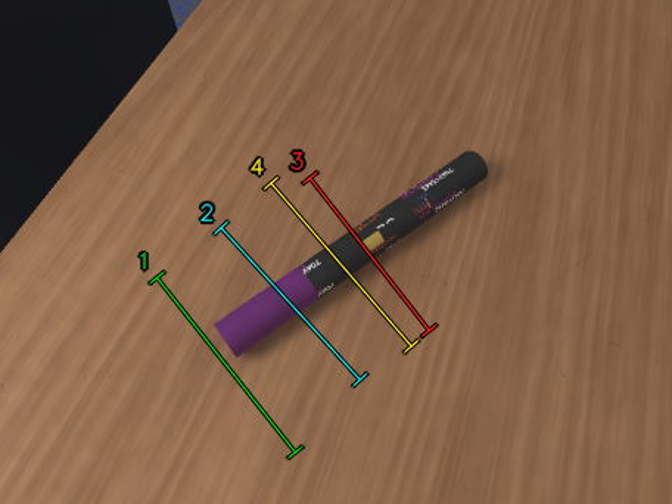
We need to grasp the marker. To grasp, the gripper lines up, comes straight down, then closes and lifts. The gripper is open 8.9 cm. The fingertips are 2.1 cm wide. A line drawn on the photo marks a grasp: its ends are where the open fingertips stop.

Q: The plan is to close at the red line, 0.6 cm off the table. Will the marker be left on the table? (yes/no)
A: no
